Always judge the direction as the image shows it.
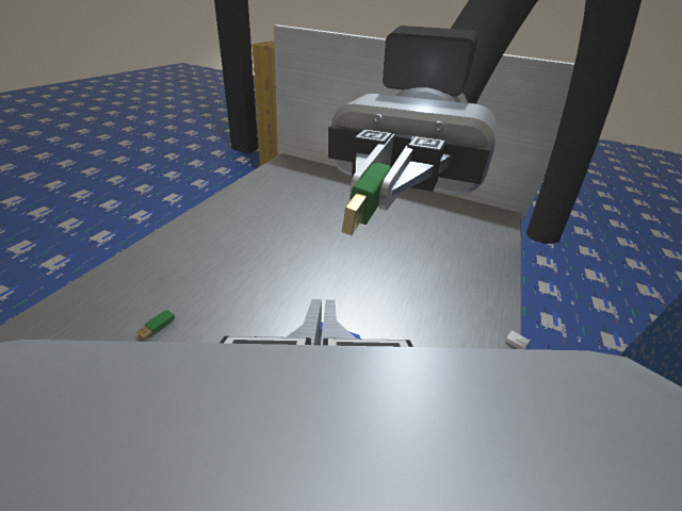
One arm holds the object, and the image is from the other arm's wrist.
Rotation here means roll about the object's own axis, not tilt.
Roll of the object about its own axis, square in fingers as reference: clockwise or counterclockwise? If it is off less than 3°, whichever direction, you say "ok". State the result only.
clockwise
